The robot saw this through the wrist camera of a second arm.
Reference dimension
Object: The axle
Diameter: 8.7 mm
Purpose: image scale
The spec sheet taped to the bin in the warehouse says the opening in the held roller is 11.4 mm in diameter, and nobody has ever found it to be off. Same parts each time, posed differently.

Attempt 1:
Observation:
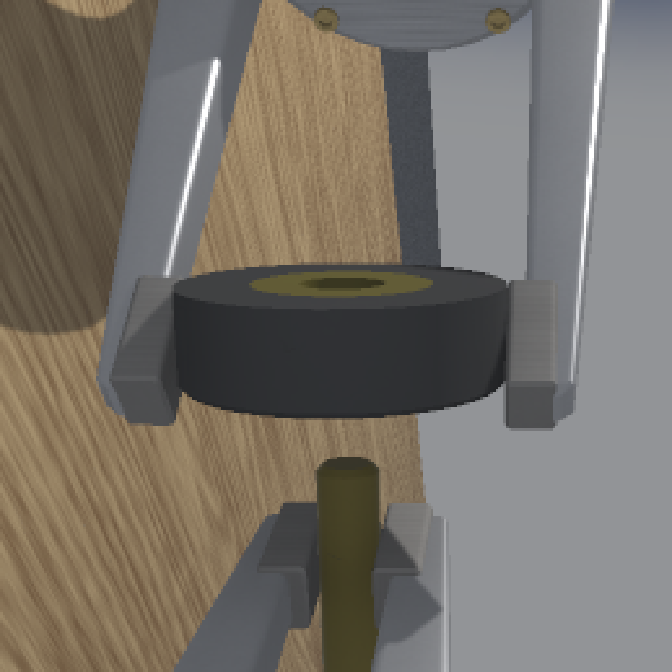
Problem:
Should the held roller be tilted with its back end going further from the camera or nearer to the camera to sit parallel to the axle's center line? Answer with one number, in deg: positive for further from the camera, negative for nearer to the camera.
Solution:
0
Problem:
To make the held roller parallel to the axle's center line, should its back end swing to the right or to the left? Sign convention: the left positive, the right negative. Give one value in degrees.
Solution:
0
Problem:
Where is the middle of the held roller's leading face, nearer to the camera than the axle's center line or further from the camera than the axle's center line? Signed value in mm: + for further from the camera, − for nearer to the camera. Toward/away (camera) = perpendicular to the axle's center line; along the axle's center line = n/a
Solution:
0
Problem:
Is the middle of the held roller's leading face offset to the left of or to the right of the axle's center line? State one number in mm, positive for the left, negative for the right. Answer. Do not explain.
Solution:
0

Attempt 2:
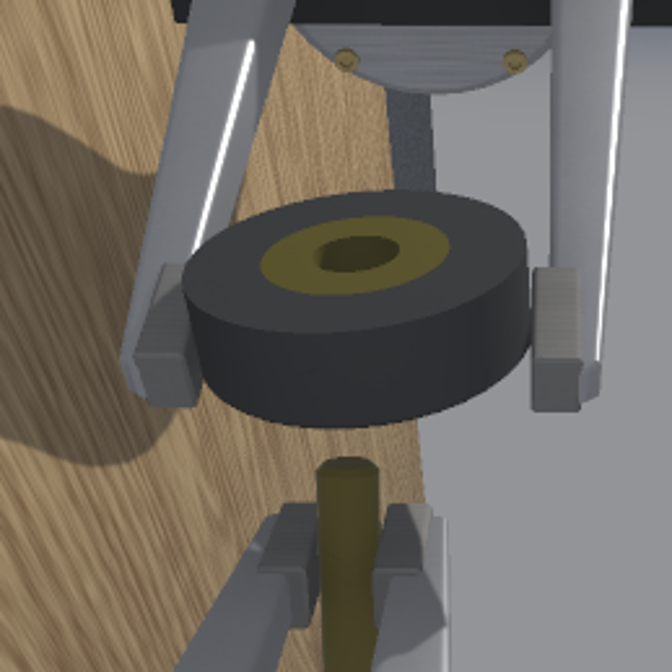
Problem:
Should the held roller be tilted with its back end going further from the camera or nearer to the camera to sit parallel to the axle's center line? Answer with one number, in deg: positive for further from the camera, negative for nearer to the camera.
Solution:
+17
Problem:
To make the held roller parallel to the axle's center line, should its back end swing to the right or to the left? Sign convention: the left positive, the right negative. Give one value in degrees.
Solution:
-6
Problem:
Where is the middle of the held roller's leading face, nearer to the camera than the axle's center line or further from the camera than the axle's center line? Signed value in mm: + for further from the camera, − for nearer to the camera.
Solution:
-2
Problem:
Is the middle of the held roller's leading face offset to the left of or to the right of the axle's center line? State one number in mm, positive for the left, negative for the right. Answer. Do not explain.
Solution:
-3

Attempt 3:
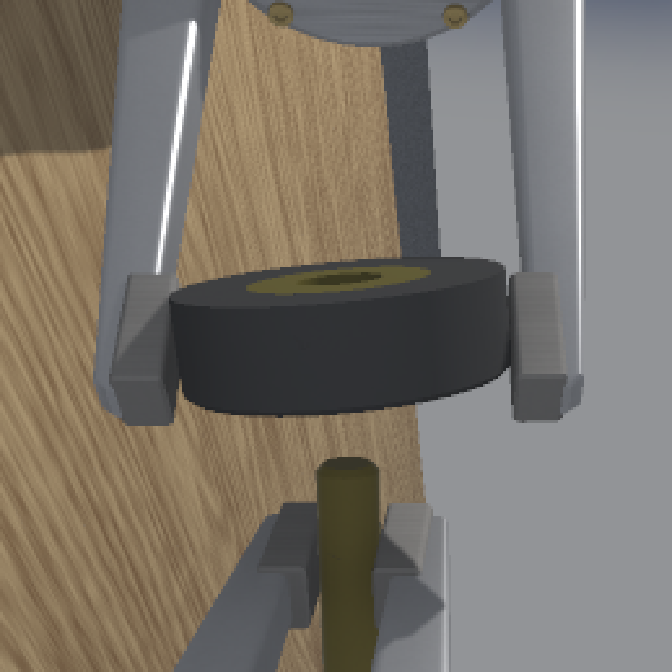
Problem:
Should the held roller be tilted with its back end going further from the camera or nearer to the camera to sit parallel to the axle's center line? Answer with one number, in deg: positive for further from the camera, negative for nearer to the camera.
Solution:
-1
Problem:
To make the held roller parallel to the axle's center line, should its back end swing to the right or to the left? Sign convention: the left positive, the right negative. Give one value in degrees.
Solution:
-4
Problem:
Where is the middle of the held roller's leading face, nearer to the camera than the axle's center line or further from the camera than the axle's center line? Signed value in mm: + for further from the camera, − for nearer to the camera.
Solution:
-1
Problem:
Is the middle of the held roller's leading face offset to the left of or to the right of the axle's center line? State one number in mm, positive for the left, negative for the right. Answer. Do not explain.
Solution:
-1

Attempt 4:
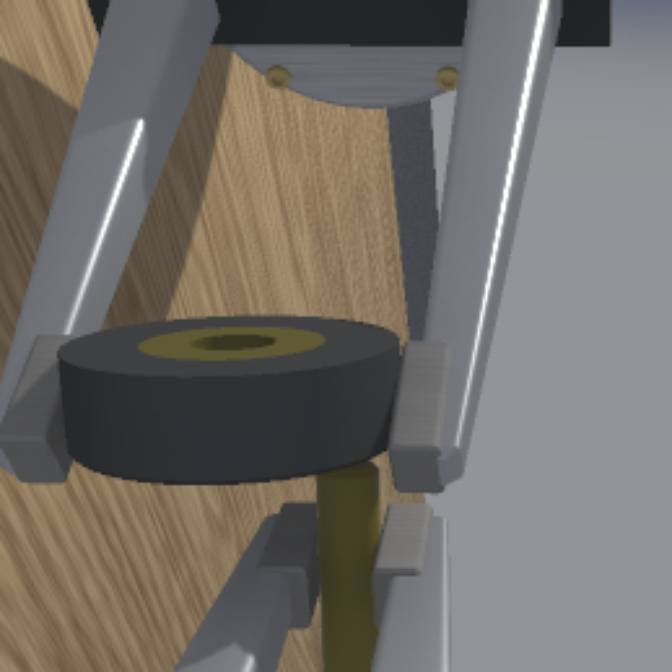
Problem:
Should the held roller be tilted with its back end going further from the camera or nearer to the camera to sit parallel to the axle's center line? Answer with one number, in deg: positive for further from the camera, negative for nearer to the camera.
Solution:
0
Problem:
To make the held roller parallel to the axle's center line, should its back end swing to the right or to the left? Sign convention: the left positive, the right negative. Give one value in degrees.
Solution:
0
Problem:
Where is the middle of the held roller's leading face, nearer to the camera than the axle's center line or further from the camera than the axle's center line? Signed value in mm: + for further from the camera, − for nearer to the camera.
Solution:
-1
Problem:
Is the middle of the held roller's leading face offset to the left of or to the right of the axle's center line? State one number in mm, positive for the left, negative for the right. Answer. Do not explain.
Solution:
+14

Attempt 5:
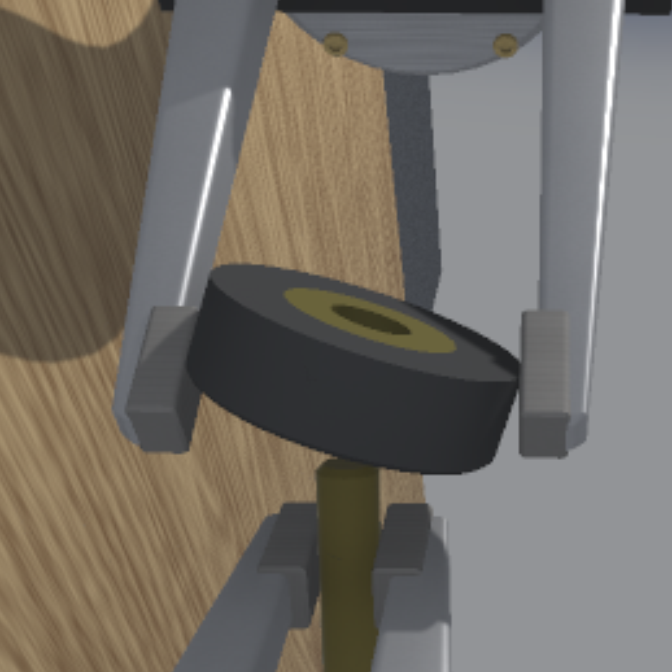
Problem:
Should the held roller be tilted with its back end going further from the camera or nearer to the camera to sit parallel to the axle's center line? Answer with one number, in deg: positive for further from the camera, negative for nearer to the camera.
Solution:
+3
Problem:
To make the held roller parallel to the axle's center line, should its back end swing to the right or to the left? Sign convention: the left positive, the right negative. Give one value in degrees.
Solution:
+18
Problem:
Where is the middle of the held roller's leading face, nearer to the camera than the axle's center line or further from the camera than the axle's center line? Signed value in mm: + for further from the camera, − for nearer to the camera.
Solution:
+2
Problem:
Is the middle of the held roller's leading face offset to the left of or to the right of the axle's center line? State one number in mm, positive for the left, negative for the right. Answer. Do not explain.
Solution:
0

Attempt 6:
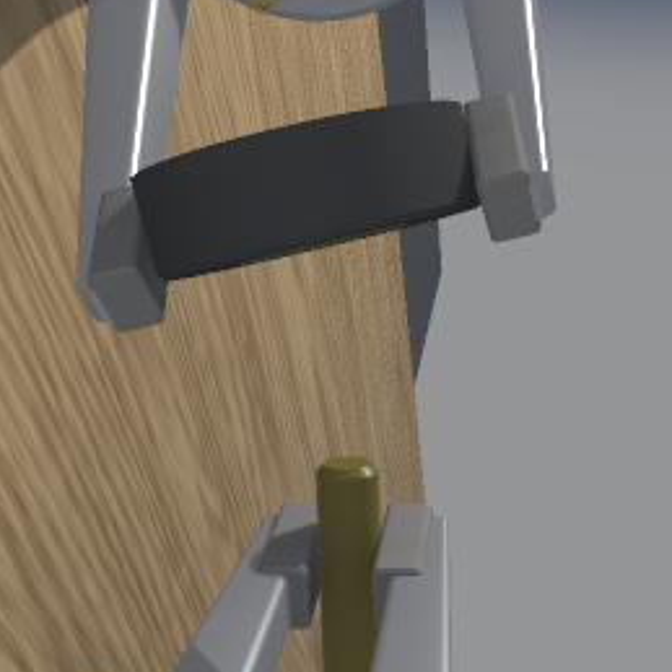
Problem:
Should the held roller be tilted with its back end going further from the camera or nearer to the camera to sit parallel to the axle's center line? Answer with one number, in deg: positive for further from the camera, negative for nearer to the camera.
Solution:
-8
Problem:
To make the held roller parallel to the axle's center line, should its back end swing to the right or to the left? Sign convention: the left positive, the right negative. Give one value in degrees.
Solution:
-13
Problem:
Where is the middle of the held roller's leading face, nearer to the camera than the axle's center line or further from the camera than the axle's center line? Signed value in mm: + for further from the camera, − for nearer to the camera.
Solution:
+1
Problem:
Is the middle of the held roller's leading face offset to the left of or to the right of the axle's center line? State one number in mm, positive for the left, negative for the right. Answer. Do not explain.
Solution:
+2

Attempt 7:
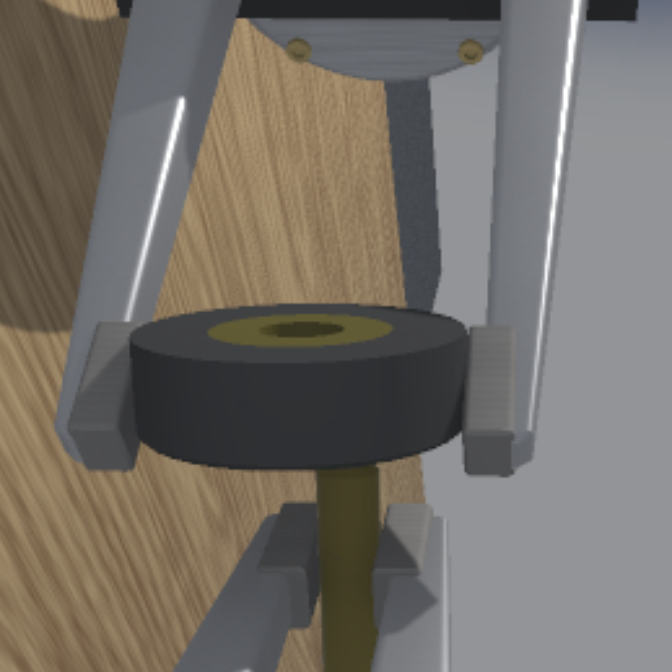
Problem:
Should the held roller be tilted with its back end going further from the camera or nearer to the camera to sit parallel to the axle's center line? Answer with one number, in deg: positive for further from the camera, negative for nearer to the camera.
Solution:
0
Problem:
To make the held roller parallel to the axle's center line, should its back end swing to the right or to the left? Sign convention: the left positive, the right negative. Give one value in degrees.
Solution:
0
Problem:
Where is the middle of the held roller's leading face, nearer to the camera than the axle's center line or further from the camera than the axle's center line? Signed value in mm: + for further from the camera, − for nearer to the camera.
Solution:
-1
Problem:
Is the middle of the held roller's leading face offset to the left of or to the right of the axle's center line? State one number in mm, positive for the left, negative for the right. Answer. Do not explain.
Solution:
+6

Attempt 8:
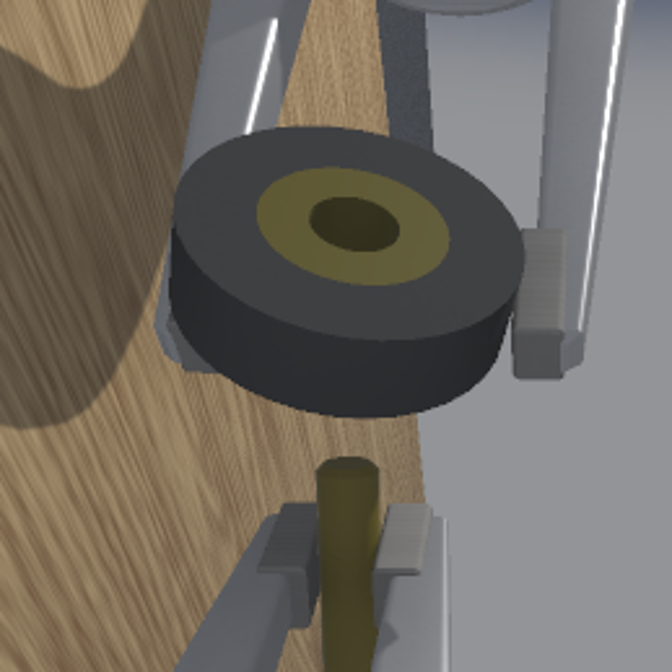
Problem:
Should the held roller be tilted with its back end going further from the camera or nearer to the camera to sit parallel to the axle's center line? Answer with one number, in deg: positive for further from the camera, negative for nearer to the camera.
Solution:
+30
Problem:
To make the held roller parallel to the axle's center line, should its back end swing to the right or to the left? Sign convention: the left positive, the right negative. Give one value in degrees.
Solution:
+9
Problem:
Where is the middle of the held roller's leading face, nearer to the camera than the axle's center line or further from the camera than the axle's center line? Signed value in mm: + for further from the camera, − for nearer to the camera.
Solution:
-2
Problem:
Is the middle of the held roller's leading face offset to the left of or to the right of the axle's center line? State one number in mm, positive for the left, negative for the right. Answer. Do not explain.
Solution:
0
